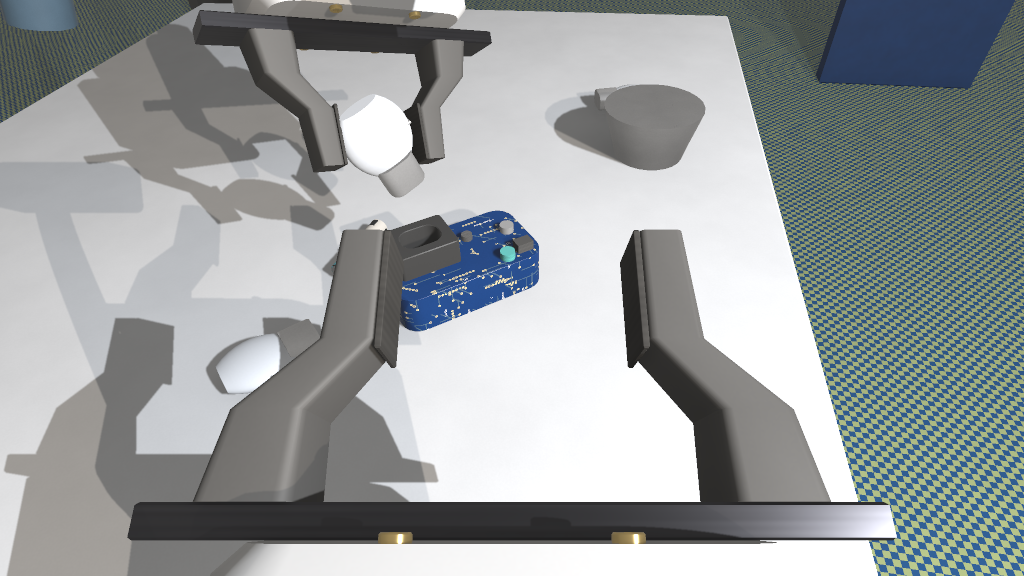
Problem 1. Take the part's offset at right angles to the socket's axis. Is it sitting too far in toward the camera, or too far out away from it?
Too far out away from it
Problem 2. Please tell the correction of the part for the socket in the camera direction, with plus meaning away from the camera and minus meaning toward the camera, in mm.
-5.5 mm
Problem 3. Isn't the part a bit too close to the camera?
No
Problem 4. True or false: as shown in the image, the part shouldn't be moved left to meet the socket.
True
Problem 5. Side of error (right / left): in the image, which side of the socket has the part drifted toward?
Left
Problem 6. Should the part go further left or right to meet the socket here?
right
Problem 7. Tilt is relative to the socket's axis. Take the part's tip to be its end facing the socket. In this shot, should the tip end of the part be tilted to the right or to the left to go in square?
It should be tilted to the left.
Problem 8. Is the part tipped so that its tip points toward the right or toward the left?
Its tip points toward the right.
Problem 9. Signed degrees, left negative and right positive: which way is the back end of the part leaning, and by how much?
-19°
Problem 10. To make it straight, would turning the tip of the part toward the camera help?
Yes
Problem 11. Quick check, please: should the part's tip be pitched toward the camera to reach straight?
Yes
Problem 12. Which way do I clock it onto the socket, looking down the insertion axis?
Clockwise
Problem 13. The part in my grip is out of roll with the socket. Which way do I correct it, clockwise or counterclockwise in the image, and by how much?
Clockwise, by 5°.
